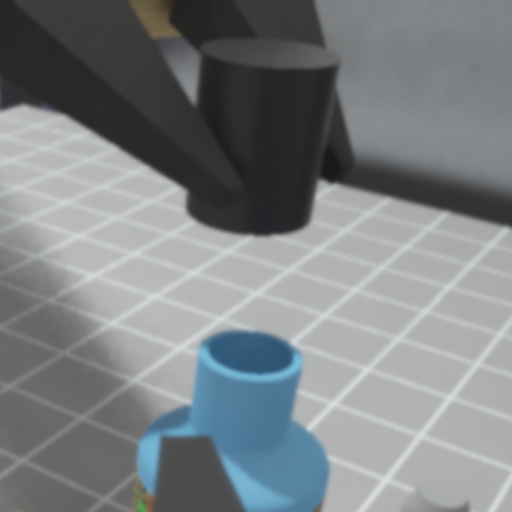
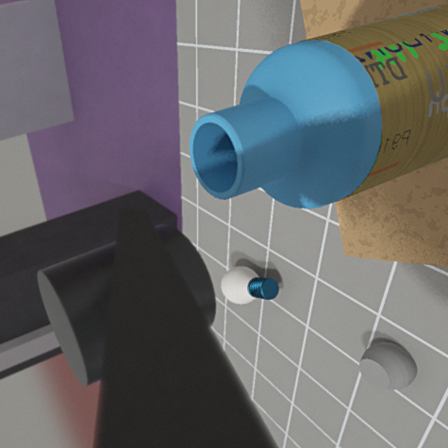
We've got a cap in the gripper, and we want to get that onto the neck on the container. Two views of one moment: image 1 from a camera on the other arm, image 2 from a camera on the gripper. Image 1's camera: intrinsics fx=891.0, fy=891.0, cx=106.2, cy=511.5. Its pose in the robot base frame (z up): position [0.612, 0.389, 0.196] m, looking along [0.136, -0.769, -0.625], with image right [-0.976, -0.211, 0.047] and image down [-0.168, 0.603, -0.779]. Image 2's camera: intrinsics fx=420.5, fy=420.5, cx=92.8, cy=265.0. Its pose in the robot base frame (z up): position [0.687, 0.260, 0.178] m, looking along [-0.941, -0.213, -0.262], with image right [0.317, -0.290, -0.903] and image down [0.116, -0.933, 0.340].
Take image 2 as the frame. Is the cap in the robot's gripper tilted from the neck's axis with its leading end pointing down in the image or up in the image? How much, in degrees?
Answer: Up, 1°

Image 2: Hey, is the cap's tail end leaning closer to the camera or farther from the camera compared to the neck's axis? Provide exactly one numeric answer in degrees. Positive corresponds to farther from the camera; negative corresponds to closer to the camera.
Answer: 0

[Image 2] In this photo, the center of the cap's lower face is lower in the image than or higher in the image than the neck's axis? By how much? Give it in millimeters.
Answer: Lower, 19.6 mm

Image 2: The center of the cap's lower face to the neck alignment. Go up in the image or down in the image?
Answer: Up

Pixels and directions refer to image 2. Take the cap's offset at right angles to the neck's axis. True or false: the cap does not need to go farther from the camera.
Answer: False
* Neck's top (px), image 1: (250, 353)
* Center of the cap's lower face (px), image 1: (247, 213)
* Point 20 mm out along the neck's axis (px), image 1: (270, 235)
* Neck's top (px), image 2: (213, 158)
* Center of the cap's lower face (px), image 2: (181, 277)
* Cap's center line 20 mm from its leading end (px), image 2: (86, 317)
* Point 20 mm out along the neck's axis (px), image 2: (125, 187)
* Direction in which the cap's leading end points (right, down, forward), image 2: [0.90, -0.35, 0.27]
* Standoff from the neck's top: 16.0 mm
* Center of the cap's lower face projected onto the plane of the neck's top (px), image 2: (248, 249)
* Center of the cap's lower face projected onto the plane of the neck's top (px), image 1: (234, 300)

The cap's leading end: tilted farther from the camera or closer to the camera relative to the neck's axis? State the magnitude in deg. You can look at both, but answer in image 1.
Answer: Closer, 1°

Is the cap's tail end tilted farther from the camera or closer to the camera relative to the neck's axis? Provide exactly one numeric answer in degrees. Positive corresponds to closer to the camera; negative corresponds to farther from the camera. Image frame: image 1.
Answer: -1

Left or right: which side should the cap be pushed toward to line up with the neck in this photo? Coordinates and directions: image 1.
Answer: right
